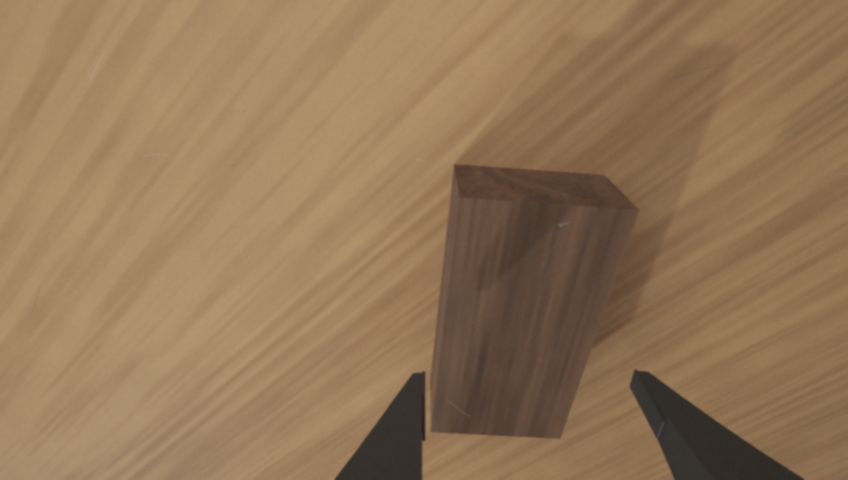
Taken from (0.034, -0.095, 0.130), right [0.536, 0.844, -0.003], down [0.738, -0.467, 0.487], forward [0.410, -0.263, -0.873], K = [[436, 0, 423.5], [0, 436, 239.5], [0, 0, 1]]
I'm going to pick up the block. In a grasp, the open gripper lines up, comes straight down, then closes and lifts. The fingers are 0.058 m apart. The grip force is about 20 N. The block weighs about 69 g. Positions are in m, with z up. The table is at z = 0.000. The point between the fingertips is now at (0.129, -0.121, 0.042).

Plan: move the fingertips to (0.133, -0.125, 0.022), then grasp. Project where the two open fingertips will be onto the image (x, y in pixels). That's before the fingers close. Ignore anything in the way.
(421, 346) and (598, 345)

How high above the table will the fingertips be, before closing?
0.022 m

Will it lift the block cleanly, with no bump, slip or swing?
Yes

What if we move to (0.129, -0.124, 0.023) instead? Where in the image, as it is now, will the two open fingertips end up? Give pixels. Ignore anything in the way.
(418, 338) and (599, 336)
